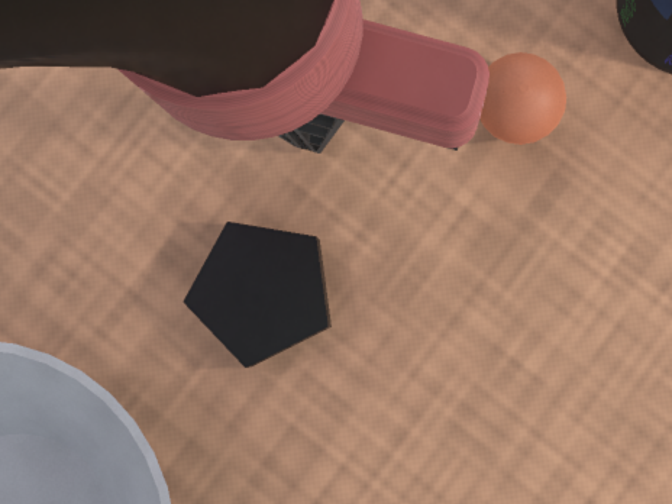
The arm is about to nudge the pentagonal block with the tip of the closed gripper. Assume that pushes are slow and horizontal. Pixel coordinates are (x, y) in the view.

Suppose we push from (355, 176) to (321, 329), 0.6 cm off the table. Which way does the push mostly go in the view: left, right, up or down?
down

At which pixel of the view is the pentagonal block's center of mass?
(262, 291)

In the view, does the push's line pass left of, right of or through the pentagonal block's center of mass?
Right of it

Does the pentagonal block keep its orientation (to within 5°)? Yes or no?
No
